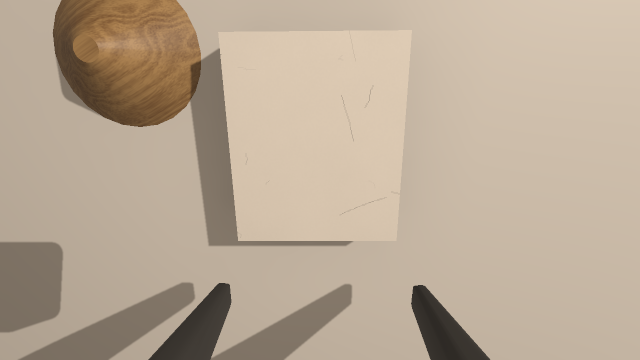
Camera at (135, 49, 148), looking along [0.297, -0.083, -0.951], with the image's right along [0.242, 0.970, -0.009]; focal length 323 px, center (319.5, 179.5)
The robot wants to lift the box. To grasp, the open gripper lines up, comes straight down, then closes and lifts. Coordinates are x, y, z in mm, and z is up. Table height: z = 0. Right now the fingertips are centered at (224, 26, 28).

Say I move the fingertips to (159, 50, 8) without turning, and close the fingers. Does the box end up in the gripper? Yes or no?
No

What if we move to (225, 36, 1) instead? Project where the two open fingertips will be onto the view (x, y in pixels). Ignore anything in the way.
(262, 257) and (416, 259)

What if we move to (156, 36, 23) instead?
(201, 137) and (406, 138)

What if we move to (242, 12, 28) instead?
(212, 331) and (386, 333)

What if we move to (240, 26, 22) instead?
(245, 311) and (413, 313)

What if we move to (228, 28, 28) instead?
(237, 300) and (417, 302)
